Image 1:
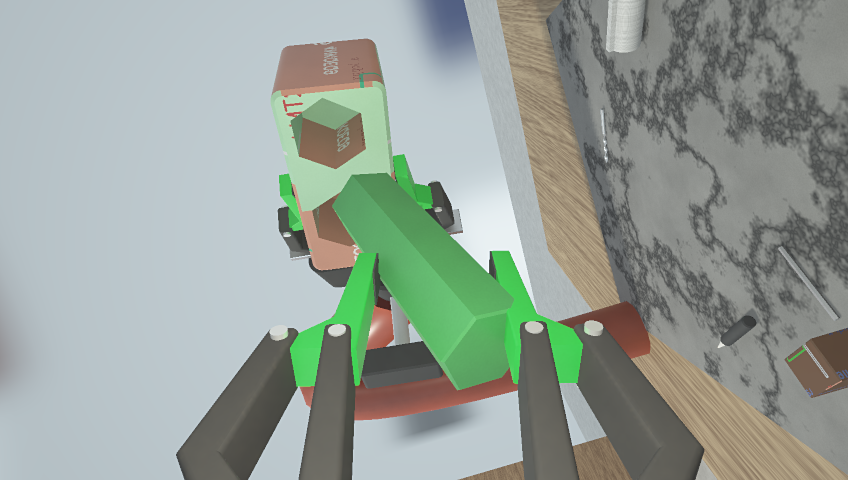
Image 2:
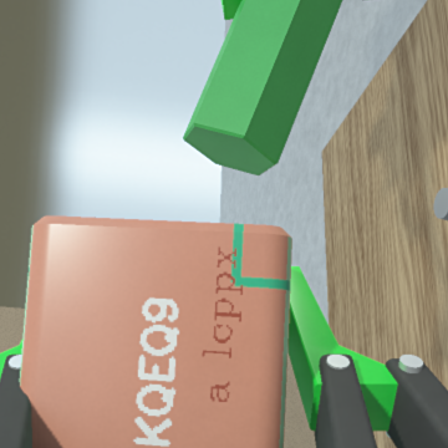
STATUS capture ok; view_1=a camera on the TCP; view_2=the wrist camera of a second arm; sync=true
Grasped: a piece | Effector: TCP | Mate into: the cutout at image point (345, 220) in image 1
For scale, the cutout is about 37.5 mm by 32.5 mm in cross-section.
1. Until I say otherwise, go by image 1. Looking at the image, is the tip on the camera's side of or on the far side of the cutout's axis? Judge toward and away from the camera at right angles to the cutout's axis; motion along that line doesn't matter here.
Camera's side
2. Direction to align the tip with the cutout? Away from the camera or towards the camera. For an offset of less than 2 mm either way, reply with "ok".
Away
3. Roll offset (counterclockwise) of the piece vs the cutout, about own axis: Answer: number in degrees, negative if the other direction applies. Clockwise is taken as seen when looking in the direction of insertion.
17
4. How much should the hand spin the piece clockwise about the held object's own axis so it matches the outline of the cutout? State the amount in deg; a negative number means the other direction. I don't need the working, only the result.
17
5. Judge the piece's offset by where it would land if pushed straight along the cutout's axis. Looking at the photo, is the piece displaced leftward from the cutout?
No
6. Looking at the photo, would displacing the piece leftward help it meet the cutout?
Yes
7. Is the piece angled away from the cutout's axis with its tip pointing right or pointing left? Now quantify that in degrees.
Left, 18°
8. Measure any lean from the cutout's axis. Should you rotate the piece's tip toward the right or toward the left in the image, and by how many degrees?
Toward the right, 18°
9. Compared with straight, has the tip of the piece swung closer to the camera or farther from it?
farther
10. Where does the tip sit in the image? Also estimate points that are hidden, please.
(366, 202)
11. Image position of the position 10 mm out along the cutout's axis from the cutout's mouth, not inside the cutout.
(346, 232)
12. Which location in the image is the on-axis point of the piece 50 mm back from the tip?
(414, 260)
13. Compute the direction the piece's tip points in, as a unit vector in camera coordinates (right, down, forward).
[-0.45, -0.49, 0.75]
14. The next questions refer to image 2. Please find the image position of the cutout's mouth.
(164, 242)
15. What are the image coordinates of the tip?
(227, 152)
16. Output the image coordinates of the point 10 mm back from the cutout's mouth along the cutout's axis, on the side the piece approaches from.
(167, 202)
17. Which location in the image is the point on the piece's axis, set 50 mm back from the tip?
(285, 14)
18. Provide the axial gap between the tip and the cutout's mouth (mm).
32.9 mm
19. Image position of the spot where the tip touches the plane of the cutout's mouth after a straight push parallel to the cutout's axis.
(222, 258)
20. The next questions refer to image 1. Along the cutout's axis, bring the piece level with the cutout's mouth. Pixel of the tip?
(362, 164)
